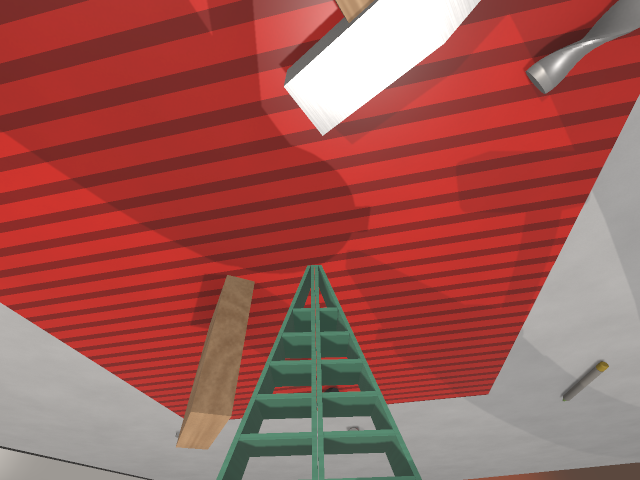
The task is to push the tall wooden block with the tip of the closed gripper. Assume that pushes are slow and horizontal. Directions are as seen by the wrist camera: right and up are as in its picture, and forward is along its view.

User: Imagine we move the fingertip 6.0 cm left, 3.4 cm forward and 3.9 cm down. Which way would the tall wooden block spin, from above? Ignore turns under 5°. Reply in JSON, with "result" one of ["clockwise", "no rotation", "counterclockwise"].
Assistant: {"result": "counterclockwise"}

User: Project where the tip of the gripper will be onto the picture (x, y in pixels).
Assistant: (218, 332)

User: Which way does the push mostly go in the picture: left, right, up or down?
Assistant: left
